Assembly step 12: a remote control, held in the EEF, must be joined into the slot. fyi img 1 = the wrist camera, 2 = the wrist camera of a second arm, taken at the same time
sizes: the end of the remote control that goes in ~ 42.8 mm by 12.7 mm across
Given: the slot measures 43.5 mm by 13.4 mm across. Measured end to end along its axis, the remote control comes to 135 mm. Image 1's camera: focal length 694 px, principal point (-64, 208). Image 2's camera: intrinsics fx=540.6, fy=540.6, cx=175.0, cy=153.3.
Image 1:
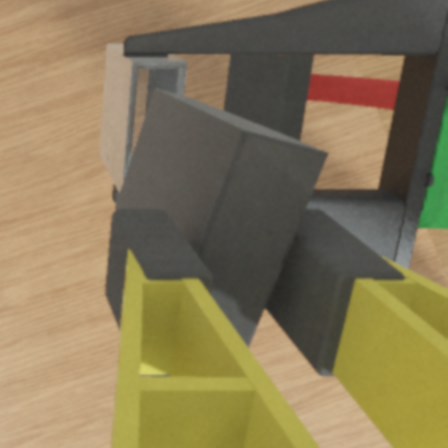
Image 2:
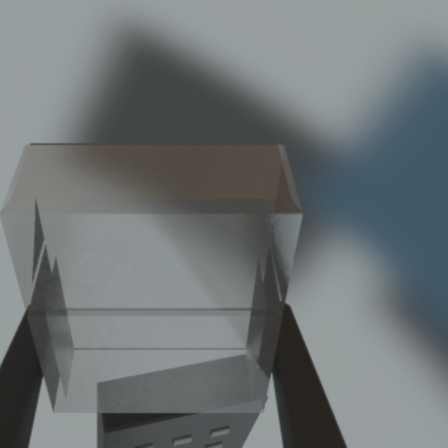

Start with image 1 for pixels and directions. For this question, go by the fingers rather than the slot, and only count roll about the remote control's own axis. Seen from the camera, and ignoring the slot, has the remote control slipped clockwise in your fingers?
Yes
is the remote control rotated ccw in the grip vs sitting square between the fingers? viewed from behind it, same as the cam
no
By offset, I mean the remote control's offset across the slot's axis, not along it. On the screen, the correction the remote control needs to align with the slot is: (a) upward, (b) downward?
(a) upward
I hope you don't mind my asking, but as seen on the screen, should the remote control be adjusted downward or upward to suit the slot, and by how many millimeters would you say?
Upward, 6.0 mm
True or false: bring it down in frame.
False
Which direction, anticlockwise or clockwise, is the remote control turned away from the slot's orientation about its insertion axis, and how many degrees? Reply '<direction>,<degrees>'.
clockwise,14
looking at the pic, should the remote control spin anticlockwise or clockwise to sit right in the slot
anticlockwise
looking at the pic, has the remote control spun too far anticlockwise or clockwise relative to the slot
clockwise
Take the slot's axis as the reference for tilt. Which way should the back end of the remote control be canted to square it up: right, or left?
It should be canted right.
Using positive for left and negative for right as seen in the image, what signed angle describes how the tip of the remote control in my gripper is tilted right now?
-6°
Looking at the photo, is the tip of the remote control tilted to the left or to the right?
To the right.
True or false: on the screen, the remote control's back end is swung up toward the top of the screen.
True
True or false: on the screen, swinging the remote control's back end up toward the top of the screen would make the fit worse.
True
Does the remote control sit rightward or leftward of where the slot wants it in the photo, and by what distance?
Leftward, 1.6 mm
